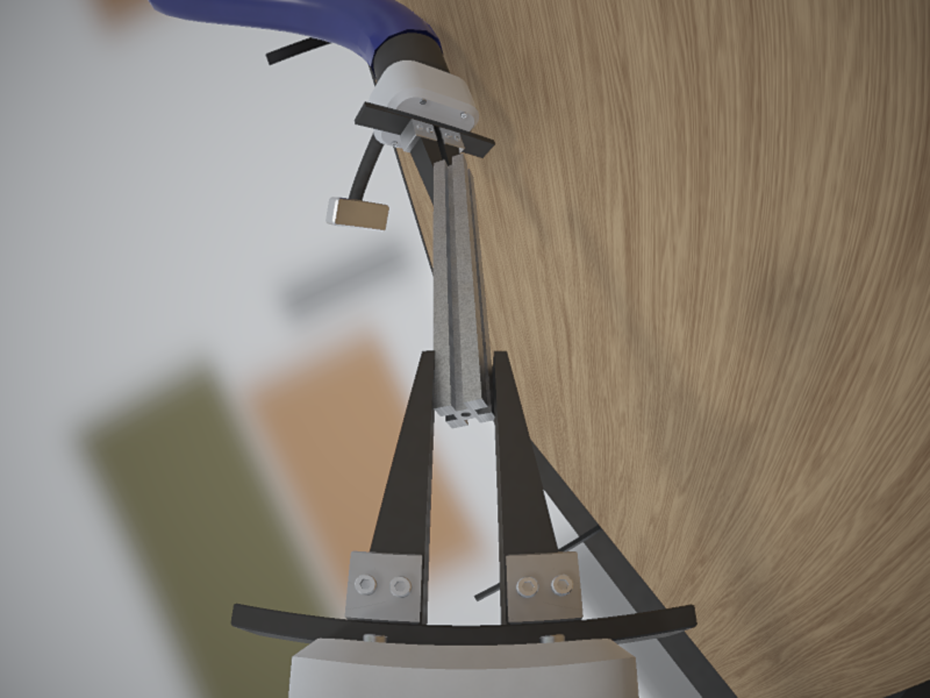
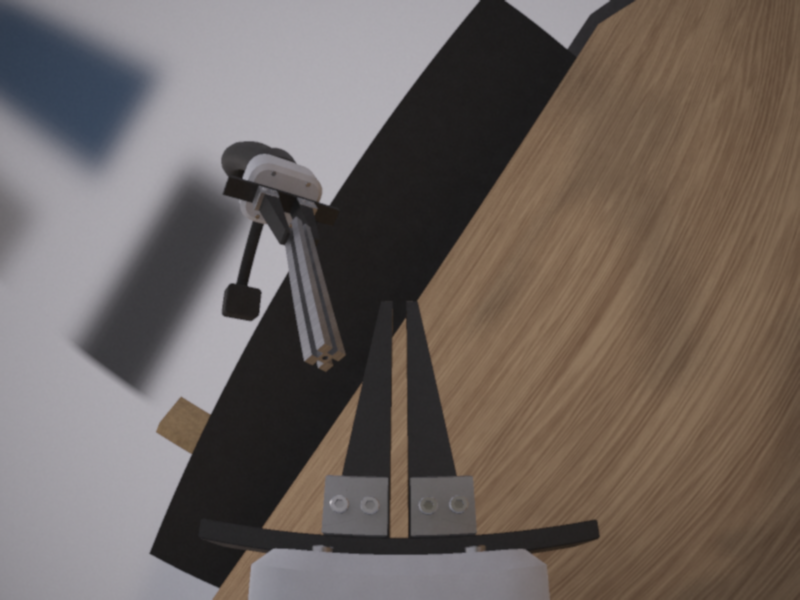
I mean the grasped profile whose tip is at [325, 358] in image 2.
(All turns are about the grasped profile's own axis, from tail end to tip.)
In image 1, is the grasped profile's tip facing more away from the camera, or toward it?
away

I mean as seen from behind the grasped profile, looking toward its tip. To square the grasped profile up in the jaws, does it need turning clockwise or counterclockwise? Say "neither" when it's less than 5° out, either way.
clockwise

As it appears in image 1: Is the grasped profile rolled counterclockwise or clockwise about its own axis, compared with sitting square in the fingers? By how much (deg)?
20° counterclockwise

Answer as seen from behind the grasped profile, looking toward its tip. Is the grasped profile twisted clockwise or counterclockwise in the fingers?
counterclockwise

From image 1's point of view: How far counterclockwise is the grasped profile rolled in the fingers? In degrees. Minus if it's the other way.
+20
